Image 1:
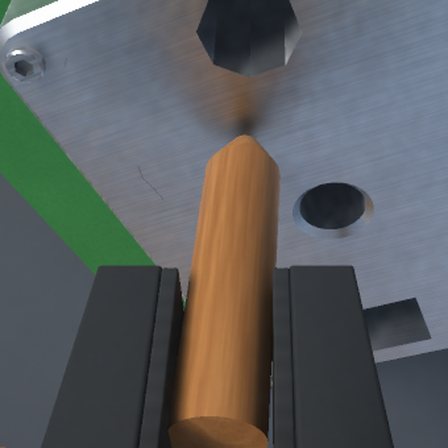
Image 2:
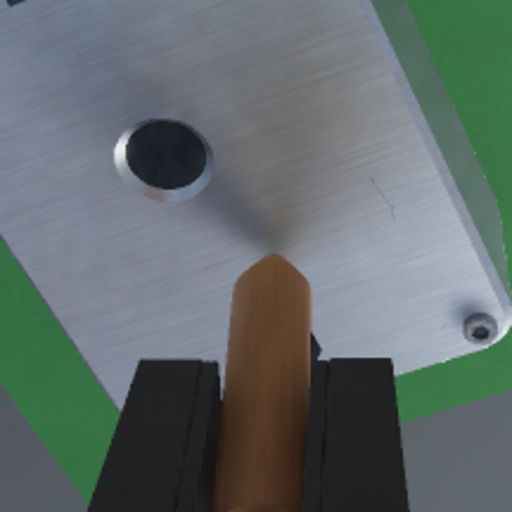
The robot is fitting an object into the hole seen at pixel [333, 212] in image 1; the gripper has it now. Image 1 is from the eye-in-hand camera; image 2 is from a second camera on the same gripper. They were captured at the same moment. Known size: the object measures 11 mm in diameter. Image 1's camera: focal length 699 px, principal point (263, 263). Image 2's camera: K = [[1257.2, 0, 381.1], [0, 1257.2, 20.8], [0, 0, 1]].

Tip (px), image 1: (245, 145)
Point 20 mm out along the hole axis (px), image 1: (341, 305)
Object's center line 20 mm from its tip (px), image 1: (236, 244)
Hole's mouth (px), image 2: (164, 160)
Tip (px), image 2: (273, 264)
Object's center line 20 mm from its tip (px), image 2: (268, 361)
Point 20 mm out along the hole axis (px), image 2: (139, 249)
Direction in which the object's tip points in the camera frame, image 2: [-0.04, -0.45, 0.89]
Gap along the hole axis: 2.1 mm
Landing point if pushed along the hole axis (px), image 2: (274, 255)
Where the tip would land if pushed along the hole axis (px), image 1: (245, 136)
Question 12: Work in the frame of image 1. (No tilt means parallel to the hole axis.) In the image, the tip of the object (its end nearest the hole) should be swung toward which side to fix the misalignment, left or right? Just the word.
left
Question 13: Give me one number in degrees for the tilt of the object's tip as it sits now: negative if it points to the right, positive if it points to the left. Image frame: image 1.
-3°
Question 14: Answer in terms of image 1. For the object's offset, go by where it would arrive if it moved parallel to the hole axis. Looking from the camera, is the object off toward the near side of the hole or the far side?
Near side
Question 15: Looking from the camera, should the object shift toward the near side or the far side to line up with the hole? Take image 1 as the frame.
Far side
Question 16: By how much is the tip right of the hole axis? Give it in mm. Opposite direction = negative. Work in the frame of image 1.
-13.6
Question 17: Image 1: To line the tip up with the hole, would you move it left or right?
Right
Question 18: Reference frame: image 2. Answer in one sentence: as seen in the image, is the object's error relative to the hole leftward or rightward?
Its error is rightward.
